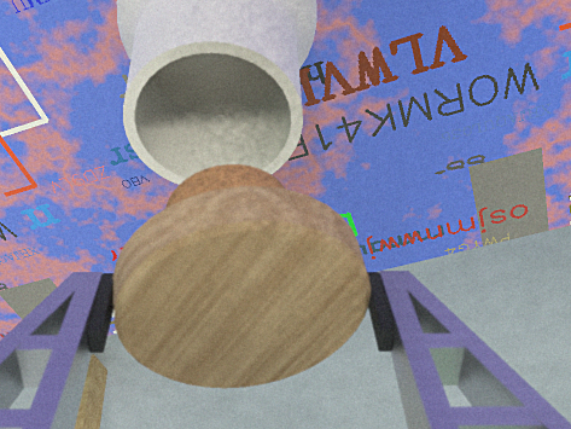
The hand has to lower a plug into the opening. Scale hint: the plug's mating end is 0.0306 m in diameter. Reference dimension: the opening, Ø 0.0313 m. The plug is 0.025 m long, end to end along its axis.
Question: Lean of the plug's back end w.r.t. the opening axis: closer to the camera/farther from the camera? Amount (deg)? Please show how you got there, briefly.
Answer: If it were straight, the plug would be seen about 43° from end-on
It's seen about 44° from end-on
Its back end leans 44 - 43 = 1° farther from the camera, so its leading end points closer to the camera
Answer: 1 degree farther
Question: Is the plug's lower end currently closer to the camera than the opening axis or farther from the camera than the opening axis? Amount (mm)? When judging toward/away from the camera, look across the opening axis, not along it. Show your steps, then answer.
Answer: Leading end at (227, 212), opening at (213, 122)
Gap along the axis ≈ 21.6 mm
Pushed straight in, it lands at (229, 140)
Its miss has a component of 17.2 px farther from the camera
Scale that way ≈ 4.04 px/mm
Offset = 17.2 / 4.04 = 4.3 mm
Answer: 4.3 mm farther
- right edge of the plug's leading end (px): (289, 209)
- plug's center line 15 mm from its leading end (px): (237, 272)
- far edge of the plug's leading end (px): (226, 255)
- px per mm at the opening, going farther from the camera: 4.1
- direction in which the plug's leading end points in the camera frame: [-0.13, -0.76, 0.63]
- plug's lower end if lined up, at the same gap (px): (210, 195)
